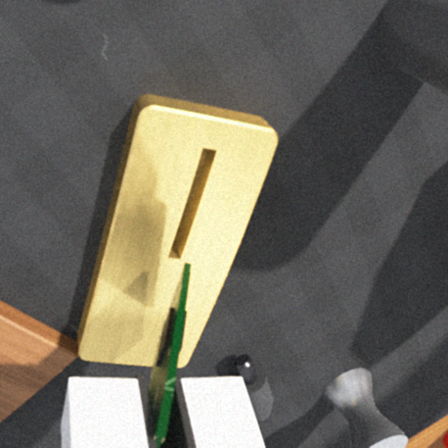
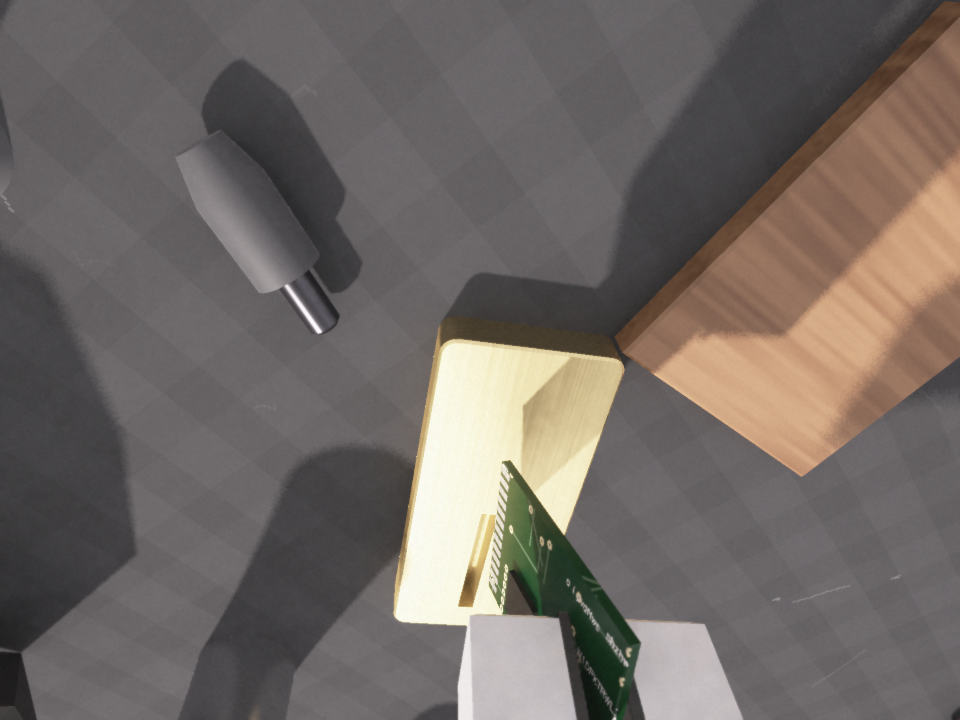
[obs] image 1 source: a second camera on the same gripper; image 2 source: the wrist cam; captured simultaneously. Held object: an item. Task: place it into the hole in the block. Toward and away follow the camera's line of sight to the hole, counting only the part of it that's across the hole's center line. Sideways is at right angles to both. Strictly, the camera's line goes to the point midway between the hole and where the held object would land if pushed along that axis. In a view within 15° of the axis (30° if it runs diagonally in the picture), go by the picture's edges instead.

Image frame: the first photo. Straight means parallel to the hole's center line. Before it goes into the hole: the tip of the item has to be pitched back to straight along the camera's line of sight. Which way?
Away from the lens
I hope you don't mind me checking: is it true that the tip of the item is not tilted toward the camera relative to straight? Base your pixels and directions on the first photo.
No
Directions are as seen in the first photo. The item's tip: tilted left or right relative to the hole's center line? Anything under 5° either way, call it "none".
right
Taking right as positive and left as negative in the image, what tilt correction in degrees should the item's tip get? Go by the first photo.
-17.6°
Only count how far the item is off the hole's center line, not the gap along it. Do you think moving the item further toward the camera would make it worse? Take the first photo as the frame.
No
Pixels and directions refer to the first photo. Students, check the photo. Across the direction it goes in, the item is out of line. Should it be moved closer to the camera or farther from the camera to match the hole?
Closer
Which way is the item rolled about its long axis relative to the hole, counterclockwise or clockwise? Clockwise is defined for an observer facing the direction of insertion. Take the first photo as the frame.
counterclockwise
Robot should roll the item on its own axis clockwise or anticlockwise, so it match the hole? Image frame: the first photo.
clockwise
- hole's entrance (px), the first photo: (191, 207)
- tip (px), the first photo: (174, 302)
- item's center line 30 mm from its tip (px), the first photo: (154, 414)
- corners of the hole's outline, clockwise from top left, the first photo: (202, 147), (217, 150), (180, 259), (167, 257)
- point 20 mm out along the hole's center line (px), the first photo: (213, 260)
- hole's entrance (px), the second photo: (476, 563)
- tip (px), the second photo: (498, 524)
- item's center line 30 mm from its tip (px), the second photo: (575, 656)
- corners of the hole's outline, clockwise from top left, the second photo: (481, 513), (498, 515), (472, 607), (457, 606)
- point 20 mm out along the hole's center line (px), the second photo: (483, 652)
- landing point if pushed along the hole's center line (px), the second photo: (494, 491)
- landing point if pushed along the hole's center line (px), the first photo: (168, 279)
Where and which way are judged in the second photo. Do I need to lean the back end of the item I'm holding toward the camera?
No.
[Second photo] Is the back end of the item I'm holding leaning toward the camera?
Yes.
